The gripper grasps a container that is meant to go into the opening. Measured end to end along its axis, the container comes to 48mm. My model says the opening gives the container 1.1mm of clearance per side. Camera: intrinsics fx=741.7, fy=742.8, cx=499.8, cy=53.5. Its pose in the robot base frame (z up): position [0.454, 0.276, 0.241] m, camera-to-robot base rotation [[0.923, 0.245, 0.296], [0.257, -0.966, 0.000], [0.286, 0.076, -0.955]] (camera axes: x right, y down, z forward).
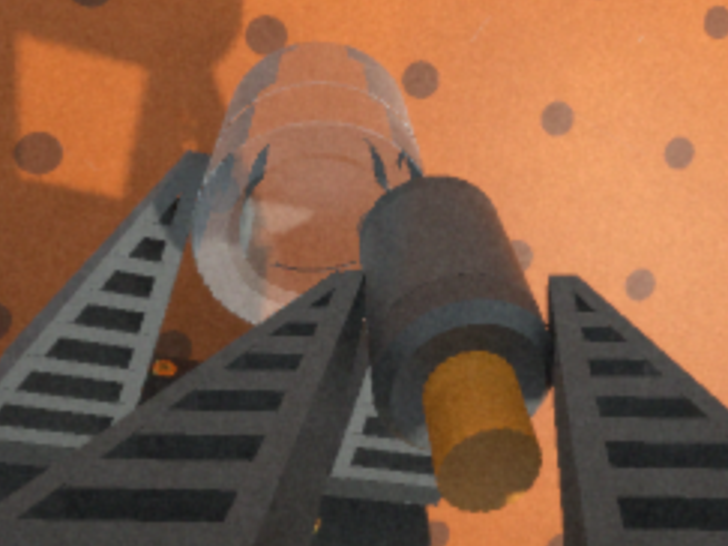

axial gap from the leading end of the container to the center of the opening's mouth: 4 mm
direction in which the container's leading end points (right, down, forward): [-0.22, -0.31, 0.92]
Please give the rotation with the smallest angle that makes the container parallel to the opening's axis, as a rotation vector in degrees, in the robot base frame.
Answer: [-2, -1, 0]
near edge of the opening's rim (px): (307, 164)
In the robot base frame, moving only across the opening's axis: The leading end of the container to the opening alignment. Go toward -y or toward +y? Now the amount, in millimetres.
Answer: 6 mm -y
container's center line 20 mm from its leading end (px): (448, 306)
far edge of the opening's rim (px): (328, 298)
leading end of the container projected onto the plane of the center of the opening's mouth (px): (426, 220)
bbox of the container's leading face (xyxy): [371, 180, 486, 282]
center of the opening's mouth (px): (318, 233)
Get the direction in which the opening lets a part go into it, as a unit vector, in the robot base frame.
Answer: [0.00, 0.21, -0.98]
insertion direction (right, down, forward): [-0.22, -0.28, 0.93]
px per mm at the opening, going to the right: 6.1
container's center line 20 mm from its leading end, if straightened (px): (448, 302)
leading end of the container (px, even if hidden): (429, 232)
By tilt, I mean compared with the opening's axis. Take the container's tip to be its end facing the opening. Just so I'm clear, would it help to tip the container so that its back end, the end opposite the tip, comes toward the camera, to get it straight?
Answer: Yes
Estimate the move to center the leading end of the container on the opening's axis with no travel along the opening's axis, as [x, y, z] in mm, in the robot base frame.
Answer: [-17.3, -5.9, -1.3]
